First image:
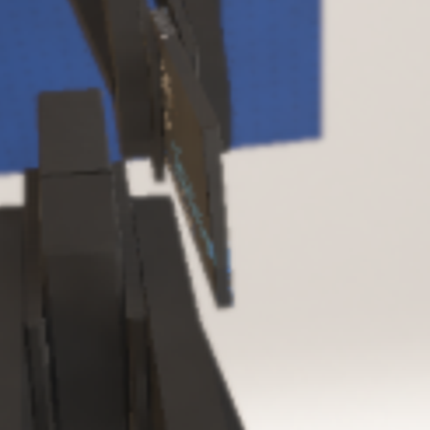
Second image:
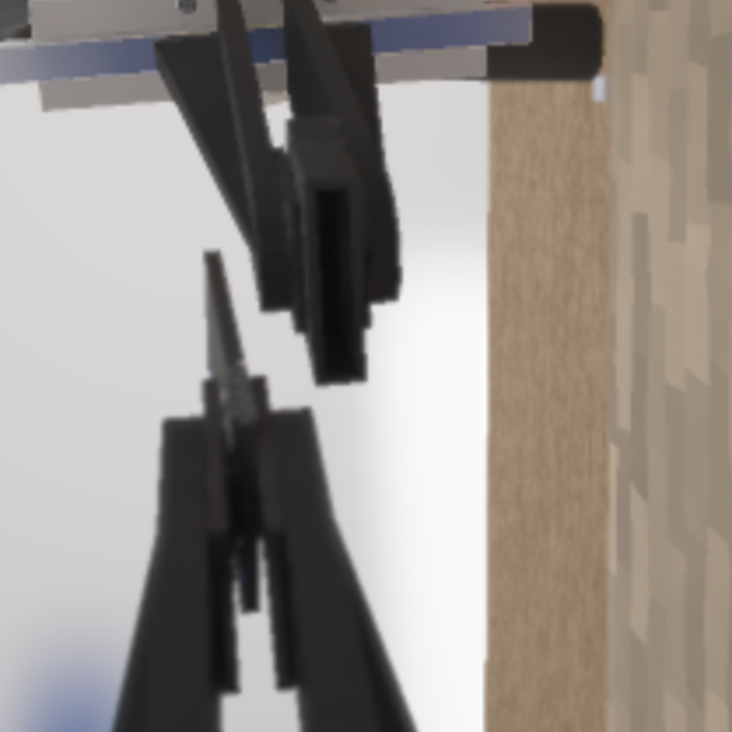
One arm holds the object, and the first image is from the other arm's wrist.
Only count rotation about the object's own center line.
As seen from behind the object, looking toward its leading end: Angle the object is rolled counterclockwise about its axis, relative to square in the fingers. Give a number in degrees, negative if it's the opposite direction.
-3

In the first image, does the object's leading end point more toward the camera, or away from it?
toward
